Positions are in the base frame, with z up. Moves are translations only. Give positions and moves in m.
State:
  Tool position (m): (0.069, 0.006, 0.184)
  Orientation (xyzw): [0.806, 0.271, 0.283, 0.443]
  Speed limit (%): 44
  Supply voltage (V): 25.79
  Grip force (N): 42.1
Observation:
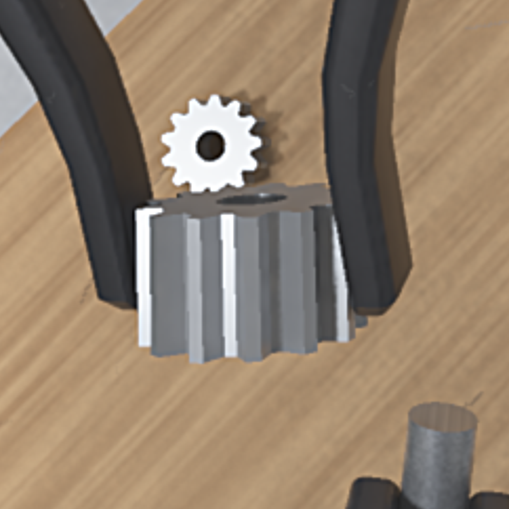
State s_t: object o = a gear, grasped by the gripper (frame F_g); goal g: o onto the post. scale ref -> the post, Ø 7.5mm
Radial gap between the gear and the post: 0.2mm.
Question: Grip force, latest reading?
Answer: 42.1 N
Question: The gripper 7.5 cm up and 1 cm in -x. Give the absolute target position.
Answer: (0.059, 0.006, 0.259)
